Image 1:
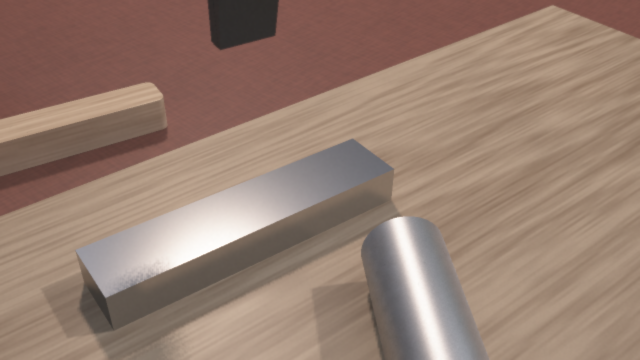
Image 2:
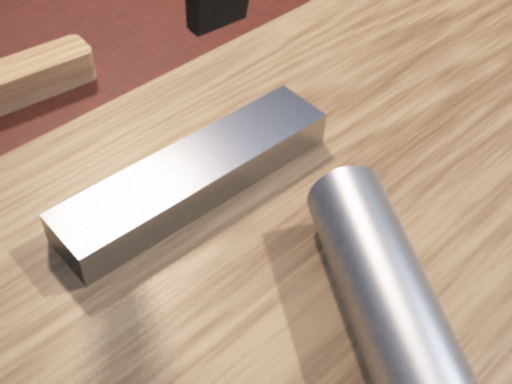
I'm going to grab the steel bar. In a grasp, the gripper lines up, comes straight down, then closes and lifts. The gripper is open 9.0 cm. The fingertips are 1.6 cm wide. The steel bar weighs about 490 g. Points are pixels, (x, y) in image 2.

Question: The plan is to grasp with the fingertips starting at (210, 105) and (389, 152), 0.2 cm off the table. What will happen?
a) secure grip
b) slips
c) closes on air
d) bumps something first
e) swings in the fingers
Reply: e
